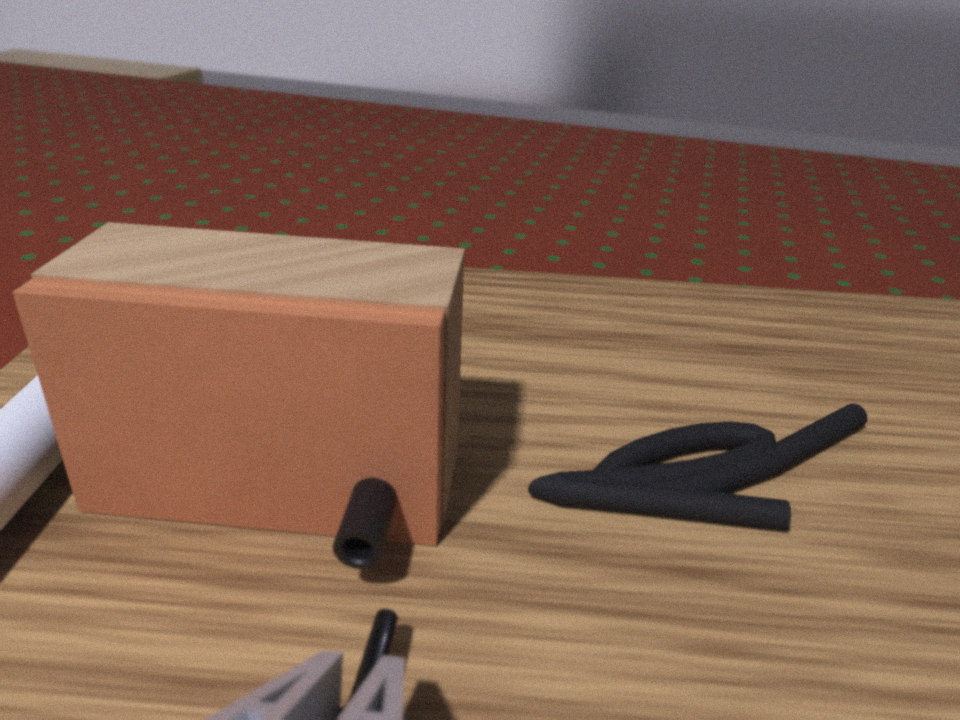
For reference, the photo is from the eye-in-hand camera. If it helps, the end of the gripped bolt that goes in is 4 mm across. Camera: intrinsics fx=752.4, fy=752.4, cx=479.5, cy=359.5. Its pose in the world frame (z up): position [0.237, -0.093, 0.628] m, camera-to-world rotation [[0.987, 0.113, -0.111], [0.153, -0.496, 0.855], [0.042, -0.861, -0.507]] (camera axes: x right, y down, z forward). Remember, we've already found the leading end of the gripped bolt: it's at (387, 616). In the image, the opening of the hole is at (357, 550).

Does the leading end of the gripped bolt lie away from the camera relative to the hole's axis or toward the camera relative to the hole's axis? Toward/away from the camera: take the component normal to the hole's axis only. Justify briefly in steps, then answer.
Tip at (387, 616), hole at (357, 550)
Gap along the axis ≈ 9.7 mm
Pushed straight in, it lands at (397, 574)
Its miss has a component of 12.1 px away from the camera
Scale that way ≈ 3.93 px/mm
Offset = 12.1 / 3.93 = 3.1 mm
Final answer: away

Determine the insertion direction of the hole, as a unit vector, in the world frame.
[-0.06, 1.00, 0.00]

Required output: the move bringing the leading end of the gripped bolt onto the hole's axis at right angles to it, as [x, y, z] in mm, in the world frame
[-7.3, -0.5, 4.8]

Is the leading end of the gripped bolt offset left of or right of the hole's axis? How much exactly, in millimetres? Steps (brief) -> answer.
Tip at (387, 616), hole at (357, 550)
Gap along the axis ≈ 9.7 mm
Pushed straight in, it lands at (397, 574)
Its miss has a component of 45.2 px right
Scale that way ≈ 5.53 px/mm
Offset = 45.2 / 5.53 = 8.2 mm
Final answer: right, 8.2 mm

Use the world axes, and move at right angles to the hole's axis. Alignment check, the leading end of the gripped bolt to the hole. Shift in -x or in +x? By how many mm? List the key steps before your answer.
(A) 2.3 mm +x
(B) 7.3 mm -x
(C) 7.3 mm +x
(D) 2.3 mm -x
Move right ≈ -8.2 mm, along [0.97, 0.06, -0.22]
Move away from the camera ≈ -3.1 mm, along [-0.22, -0.01, -0.97]
x: -8.2 × 0.97 + -3.1 × -0.22 = -7.3 mm
Final answer: B

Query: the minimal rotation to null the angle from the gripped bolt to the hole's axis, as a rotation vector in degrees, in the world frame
[3, 0, 2]

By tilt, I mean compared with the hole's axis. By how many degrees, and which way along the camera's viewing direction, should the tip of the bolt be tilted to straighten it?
3° toward the camera

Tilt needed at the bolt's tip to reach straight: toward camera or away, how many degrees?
Toward, 3°

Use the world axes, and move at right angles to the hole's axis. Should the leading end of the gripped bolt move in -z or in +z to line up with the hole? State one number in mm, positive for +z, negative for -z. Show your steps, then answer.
Move right ≈ -8.2 mm, along [0.97, 0.06, -0.22]
Move away from the camera ≈ -3.1 mm, along [-0.22, -0.01, -0.97]
z: -8.2 × -0.22 + -3.1 × -0.97 = 4.8 mm
Final answer: 4.8
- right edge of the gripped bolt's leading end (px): (398, 619)
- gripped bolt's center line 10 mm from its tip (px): (373, 663)
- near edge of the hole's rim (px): (359, 540)
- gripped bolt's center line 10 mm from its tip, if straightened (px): (374, 665)
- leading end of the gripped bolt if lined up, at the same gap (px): (343, 592)
